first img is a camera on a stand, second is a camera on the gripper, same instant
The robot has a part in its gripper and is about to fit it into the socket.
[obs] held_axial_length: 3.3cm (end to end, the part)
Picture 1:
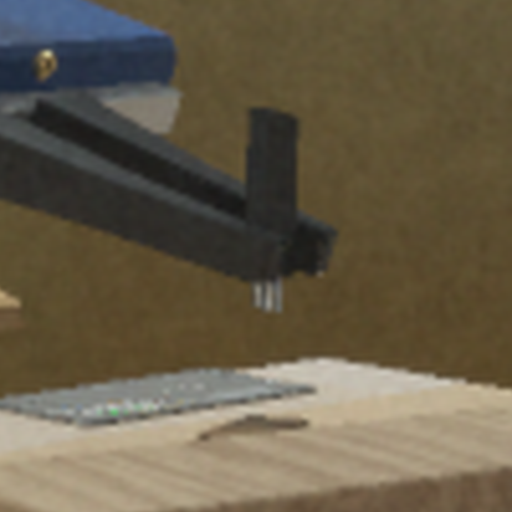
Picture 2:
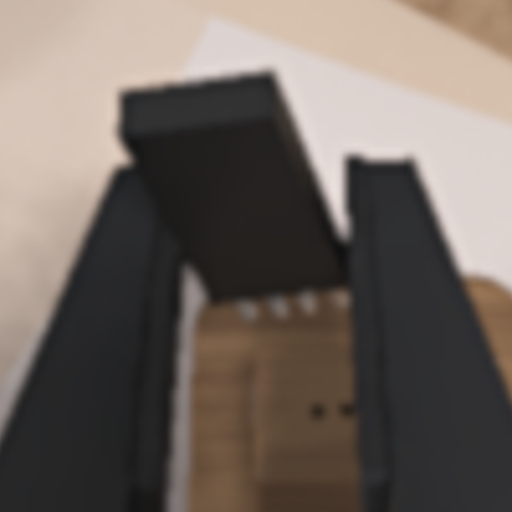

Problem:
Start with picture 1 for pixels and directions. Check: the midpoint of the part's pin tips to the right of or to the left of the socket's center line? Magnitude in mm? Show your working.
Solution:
Leading end at [267, 310], socket at [253, 425]
Gap along the axis ≈ 18.4 mm
Pushed straight in, it lands at [269, 419]
Its miss has a component of 16.5 px to the right
Scale that way ≈ 6.21 px/mm
Offset = 16.5 / 6.21 = 2.7 mm
Answer: 2.7 mm right
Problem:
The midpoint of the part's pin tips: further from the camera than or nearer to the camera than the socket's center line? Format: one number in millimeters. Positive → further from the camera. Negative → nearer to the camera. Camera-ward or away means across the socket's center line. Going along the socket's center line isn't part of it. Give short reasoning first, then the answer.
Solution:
Picture 1: leading end at [267, 310], socket at [253, 425]
Picture 2: leading end at [294, 307], socket at [361, 409]
Let g be the gap along the axis, d the offset away from picture 1's camera, and s the offset to the right in picture 1
s ≈ 2.7 mm
In picture 1 it looks 19.1 mm out along the axis: 0.98 g + 0.18 d = 19.1
In picture 2 it looks -6.2 mm across the axis (right is positive): -0.81 d - 0.59 s = -6.2
Solving: g = 18.4 mm, d = 5.7 mm
Answer: 5.7
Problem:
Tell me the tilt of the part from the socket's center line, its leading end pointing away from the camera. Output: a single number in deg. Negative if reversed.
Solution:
-13
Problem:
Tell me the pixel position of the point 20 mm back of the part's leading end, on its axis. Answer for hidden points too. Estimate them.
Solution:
[271, 190]
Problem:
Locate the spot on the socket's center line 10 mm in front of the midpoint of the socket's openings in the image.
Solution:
[252, 366]
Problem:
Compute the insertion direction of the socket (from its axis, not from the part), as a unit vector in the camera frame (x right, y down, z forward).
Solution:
[-0.03, 0.98, 0.18]
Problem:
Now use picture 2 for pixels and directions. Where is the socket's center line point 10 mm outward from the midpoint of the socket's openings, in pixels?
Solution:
[366, 354]
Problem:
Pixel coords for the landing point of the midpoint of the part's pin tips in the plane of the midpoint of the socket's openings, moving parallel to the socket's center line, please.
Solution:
[290, 413]
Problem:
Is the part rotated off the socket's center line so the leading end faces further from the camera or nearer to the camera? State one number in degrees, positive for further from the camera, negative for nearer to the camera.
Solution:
5
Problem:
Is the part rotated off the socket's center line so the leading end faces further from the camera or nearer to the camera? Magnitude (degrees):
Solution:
5° further
